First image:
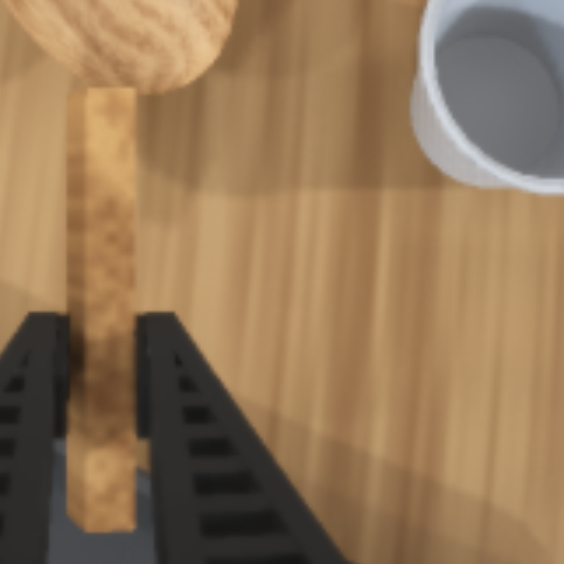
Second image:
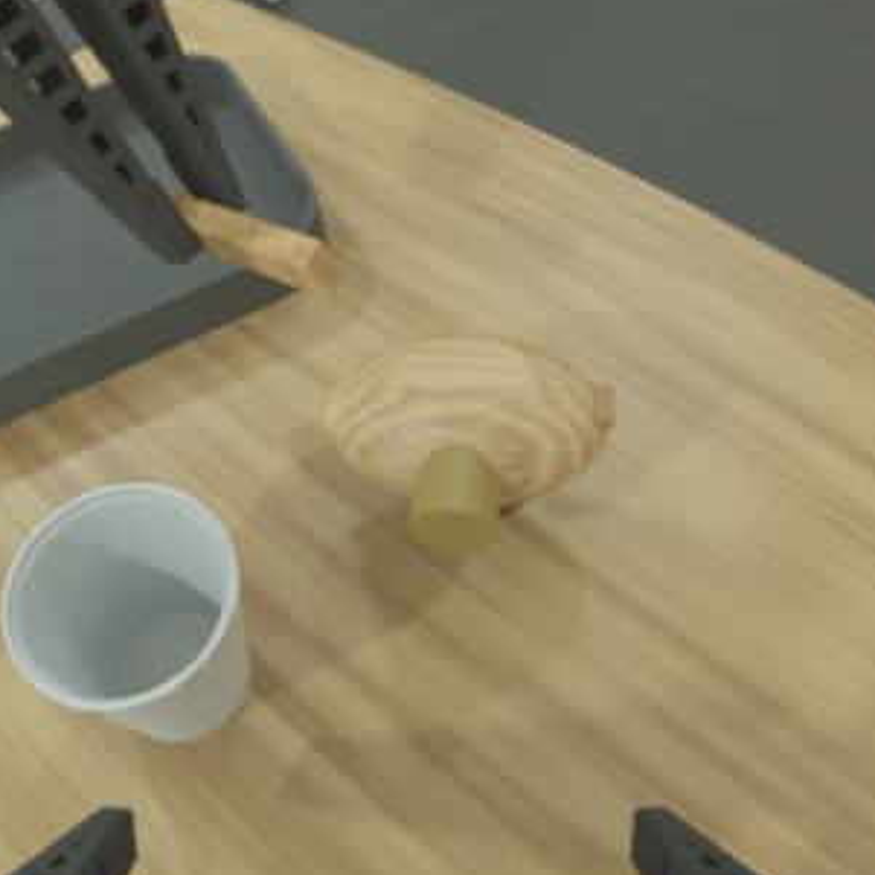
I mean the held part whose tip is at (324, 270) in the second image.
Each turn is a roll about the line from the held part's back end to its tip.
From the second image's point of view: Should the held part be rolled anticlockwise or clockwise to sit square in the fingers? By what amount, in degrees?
15° clockwise

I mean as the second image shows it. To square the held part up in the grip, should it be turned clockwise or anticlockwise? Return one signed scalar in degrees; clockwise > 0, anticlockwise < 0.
15
